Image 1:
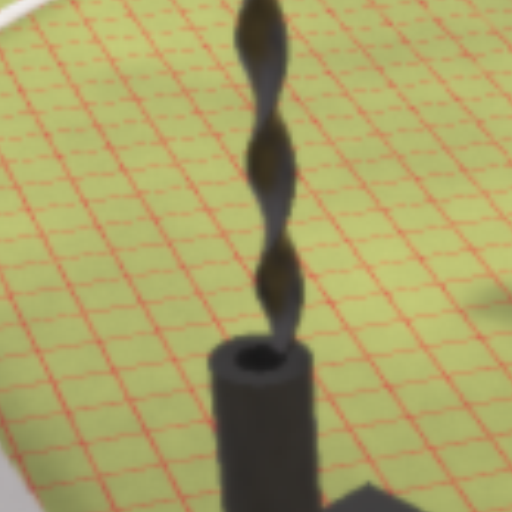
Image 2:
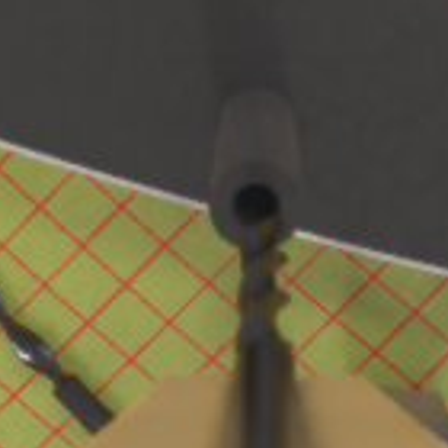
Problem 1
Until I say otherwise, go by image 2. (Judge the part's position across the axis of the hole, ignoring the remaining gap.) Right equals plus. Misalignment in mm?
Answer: 0.9 mm
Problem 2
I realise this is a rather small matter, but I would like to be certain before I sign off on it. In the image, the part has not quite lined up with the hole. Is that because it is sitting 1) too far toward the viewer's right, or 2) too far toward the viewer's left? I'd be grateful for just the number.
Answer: 1
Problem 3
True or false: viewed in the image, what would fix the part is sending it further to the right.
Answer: False
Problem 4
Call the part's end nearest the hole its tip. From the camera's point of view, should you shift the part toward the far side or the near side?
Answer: The near side
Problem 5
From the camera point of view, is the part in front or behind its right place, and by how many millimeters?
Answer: Behind, 2.1 mm
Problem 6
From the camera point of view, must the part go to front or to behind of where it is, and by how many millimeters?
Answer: To front, 2.1 mm
